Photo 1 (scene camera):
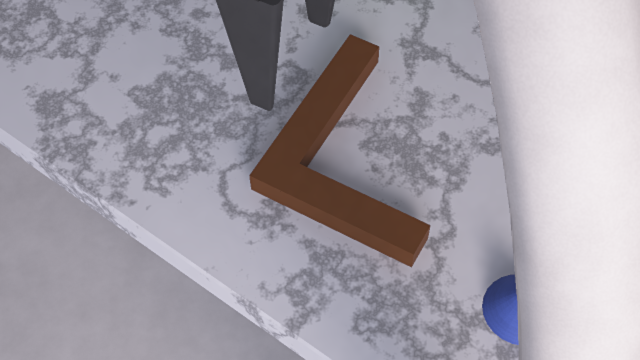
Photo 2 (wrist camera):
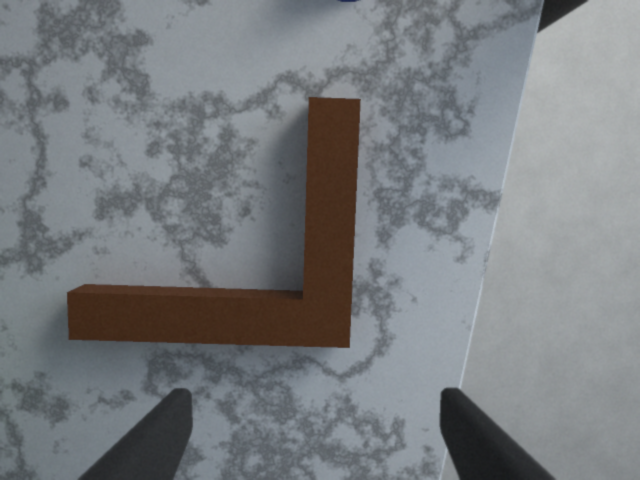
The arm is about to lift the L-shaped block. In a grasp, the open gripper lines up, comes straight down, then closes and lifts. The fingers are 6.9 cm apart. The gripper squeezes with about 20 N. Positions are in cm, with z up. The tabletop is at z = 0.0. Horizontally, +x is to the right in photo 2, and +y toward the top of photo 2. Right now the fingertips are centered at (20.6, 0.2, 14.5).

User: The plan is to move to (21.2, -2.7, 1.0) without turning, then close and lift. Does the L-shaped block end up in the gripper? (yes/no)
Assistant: no

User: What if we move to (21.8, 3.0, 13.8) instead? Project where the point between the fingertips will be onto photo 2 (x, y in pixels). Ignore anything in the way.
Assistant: (359, 302)

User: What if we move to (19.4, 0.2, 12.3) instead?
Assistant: (279, 376)

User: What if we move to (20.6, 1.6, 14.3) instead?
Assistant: (316, 359)

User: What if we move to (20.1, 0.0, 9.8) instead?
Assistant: (304, 350)
